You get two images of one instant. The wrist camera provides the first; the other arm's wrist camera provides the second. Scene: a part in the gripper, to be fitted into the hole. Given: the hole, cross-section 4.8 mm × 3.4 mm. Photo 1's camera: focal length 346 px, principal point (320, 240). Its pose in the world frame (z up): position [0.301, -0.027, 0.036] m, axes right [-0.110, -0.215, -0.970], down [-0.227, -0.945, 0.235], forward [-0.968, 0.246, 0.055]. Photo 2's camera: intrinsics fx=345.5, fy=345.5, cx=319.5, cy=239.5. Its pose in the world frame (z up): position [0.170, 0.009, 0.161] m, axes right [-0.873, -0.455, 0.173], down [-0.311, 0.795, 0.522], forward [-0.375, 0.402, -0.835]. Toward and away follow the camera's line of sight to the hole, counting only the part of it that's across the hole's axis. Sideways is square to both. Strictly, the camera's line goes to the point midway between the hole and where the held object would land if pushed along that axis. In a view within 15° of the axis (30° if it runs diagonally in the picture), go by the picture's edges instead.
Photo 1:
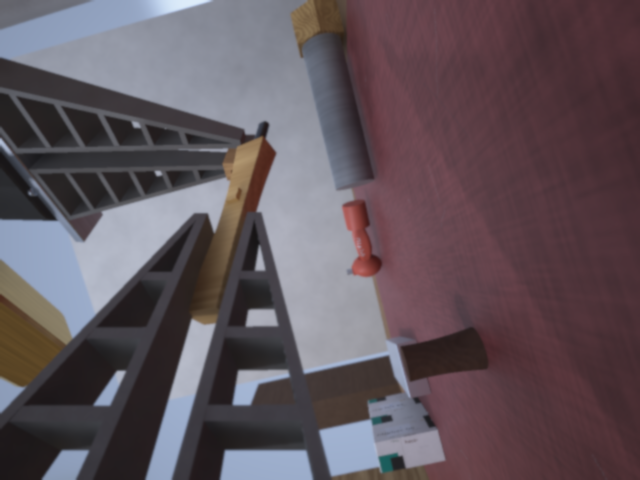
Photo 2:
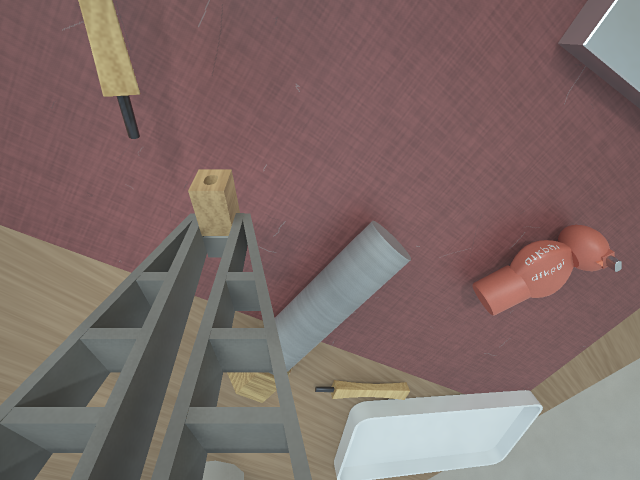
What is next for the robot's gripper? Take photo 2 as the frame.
Tilt the part's rear end 5° left and 6° to the far side, pivoting on its leading end. Roll it 26° clockwise, as seen from its rear end. Shift the part 15.4 mm right and 25.6 mm to the near side. Then push it straight in.

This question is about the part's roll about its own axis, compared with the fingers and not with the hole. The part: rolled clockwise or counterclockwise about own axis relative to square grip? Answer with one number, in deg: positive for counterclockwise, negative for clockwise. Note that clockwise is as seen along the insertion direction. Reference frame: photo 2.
+27

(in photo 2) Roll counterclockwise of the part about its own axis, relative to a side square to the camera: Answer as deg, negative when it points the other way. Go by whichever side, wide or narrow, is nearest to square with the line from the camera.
-1
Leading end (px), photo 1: (264, 125)
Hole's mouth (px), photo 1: (236, 172)
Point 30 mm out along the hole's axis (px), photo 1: (220, 220)
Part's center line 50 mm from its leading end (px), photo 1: (233, 233)
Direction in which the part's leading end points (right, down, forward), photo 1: [0.09, -0.82, 0.57]
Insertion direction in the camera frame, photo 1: [0.04, -0.74, 0.67]
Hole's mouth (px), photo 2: (210, 179)
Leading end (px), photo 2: (134, 135)
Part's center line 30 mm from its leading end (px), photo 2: (100, 14)
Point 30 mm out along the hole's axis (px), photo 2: (179, 51)
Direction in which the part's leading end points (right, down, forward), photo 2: [-0.12, 0.70, 0.71]
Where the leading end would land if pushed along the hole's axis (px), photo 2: (139, 149)
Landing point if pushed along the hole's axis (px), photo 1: (265, 118)
